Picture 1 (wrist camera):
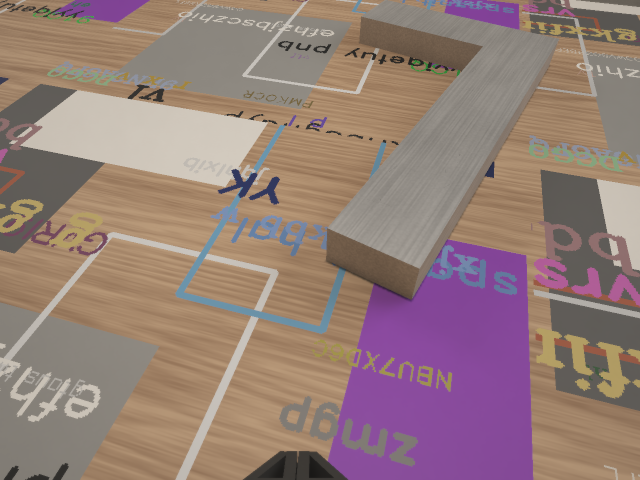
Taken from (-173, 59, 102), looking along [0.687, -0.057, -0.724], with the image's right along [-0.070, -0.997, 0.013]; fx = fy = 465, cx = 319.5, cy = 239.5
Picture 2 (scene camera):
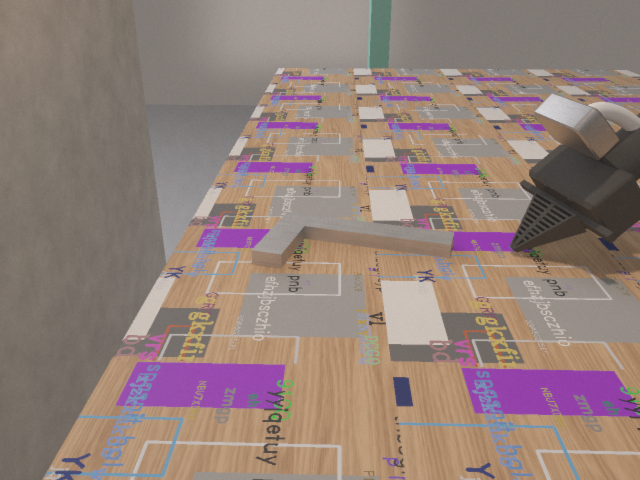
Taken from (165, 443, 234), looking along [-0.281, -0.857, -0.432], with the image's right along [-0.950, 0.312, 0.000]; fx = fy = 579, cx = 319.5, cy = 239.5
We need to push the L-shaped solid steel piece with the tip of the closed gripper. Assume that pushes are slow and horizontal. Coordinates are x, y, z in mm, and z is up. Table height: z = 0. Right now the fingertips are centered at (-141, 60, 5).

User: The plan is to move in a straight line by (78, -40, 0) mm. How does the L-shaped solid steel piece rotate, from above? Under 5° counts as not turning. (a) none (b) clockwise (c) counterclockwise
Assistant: a

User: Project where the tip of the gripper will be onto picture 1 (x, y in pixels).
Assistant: (413, 195)
